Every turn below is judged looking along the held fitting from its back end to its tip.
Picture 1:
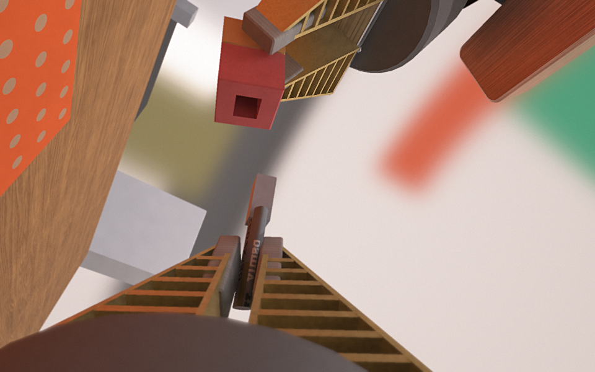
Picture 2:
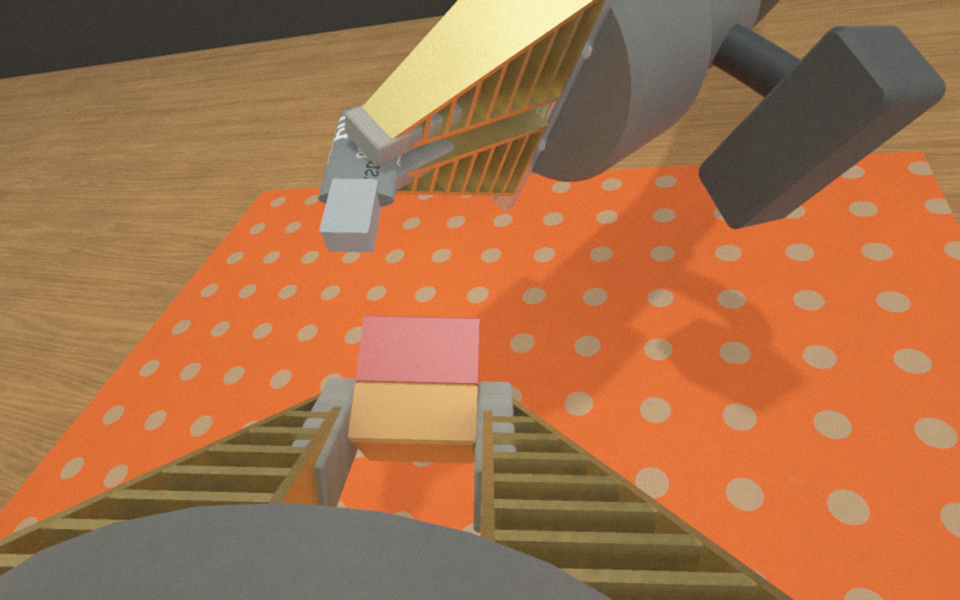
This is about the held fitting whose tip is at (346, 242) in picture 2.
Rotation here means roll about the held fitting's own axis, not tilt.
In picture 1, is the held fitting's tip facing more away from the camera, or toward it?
away
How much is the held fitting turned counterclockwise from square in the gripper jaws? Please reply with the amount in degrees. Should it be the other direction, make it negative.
-14
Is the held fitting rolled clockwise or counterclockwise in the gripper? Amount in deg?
clockwise, 14 degrees
